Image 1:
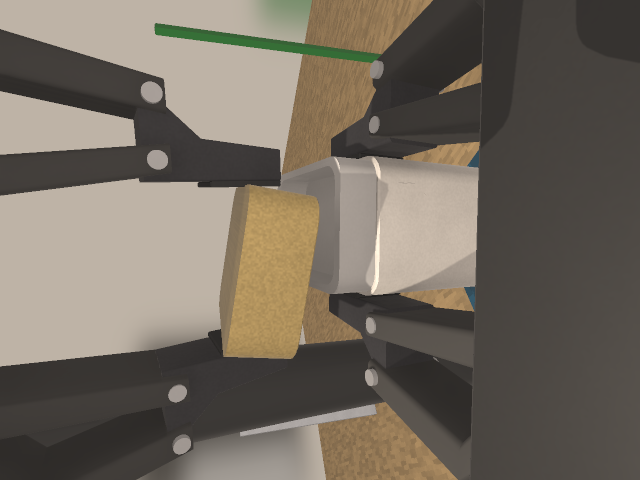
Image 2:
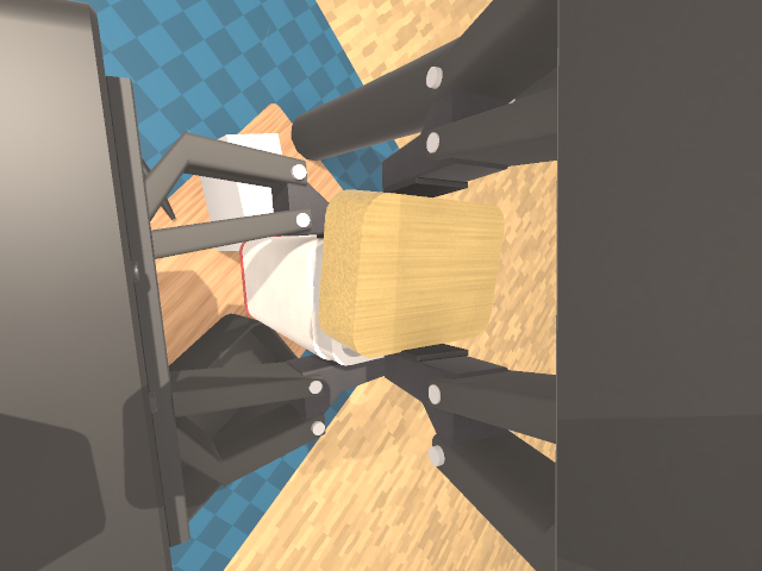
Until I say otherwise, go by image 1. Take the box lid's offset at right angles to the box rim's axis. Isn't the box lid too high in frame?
No

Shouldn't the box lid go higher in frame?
Yes

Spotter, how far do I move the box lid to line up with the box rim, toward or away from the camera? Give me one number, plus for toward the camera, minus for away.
-5 mm

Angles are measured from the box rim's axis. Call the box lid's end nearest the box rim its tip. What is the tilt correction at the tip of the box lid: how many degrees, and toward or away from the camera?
7.1° away from the camera

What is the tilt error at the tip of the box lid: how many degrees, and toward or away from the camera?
7.1° toward the camera

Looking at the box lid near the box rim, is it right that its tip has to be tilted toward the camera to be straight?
No

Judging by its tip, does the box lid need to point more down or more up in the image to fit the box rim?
up
